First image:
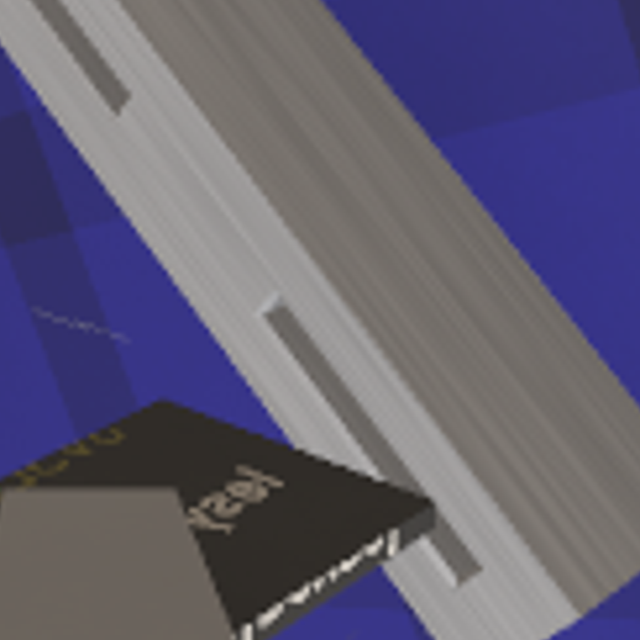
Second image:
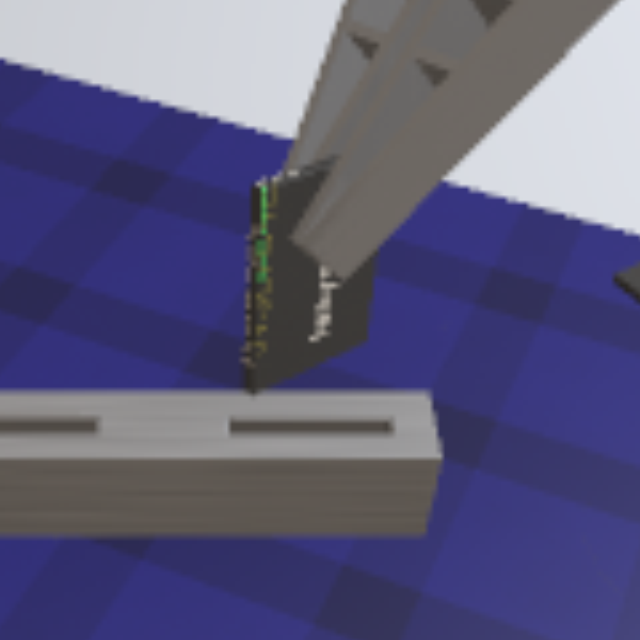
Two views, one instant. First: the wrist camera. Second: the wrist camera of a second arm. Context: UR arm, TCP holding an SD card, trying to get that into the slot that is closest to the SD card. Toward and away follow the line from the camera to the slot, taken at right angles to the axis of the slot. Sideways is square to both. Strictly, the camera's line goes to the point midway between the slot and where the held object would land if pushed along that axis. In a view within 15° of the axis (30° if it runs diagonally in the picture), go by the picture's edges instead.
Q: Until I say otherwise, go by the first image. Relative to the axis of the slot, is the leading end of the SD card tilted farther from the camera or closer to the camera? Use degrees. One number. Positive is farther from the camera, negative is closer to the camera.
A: +9

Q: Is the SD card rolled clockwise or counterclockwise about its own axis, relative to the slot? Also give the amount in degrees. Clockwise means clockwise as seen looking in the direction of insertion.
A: counterclockwise, 39°

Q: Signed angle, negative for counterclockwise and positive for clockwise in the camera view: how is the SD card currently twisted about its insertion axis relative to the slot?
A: -39°

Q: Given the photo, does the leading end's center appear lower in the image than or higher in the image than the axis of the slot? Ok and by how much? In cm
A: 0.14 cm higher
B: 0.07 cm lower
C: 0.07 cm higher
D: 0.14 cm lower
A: A

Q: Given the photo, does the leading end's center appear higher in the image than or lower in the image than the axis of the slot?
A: higher

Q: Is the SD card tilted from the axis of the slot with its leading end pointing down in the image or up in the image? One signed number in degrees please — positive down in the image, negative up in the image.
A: +1

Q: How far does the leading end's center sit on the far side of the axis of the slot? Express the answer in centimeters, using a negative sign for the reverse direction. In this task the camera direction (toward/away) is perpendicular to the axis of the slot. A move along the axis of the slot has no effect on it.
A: -0.30

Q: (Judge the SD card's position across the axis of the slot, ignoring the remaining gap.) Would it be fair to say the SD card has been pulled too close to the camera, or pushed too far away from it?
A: pulled
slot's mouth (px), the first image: (363, 438)
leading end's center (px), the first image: (293, 459)
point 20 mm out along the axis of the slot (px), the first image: (176, 553)
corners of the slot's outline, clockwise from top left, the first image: (275, 298), (474, 566), (453, 581), (258, 318)
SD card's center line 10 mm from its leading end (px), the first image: (206, 508)
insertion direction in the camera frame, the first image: [0.75, -0.38, 0.54]
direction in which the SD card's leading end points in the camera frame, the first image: [0.68, -0.31, 0.67]
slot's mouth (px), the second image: (309, 424)
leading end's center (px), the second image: (306, 366)
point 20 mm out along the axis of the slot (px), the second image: (320, 324)
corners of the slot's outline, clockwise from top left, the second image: (228, 417), (388, 417), (391, 431), (228, 431)
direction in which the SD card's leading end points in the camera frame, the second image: [-0.04, 0.77, 0.63]
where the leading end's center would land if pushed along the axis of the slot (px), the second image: (301, 410)
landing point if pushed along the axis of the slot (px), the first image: (376, 409)
